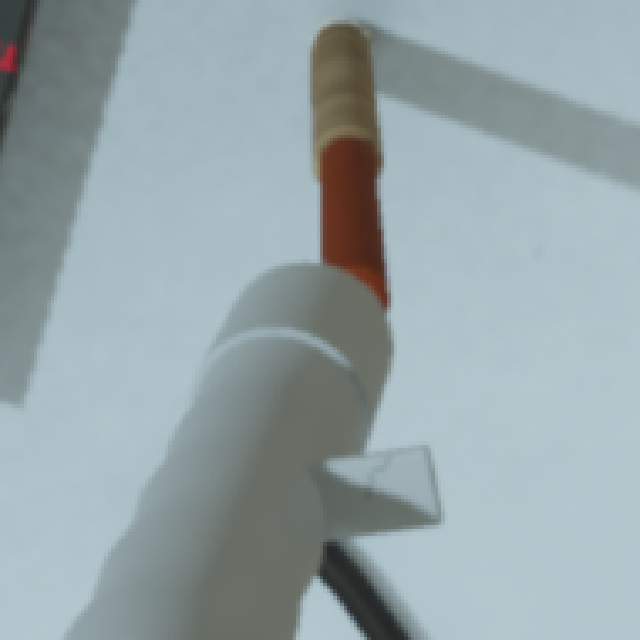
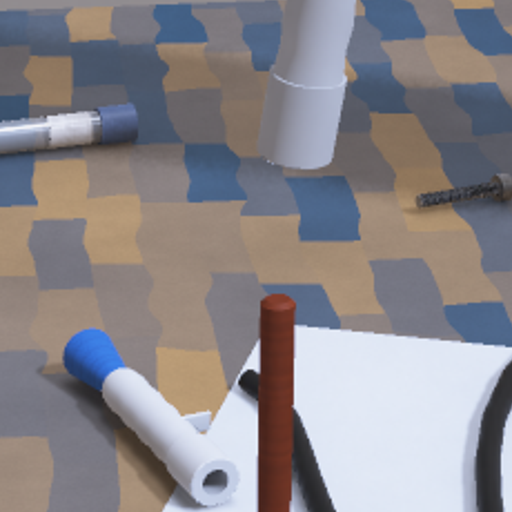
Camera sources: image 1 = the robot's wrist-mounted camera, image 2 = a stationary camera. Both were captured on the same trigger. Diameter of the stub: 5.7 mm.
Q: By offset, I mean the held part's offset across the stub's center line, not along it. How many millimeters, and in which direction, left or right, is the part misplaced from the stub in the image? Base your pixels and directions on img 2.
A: 2.0 mm, right

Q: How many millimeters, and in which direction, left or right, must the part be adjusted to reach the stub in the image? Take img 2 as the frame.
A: 2.0 mm, left

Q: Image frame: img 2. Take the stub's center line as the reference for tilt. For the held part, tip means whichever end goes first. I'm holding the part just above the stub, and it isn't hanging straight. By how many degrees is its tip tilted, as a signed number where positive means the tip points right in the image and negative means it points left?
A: -8°

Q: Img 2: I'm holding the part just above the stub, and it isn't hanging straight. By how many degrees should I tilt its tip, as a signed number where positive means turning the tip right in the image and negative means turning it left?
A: 8°

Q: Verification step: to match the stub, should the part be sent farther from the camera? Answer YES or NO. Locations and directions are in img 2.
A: YES

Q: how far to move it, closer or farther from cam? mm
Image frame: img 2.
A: farther, 7.5 mm

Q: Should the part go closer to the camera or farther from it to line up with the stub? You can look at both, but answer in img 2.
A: Farther

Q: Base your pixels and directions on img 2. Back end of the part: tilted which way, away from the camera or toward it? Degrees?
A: Toward the camera, 2°

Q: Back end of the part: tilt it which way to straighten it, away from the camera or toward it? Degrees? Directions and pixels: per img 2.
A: Away from the camera, 2°
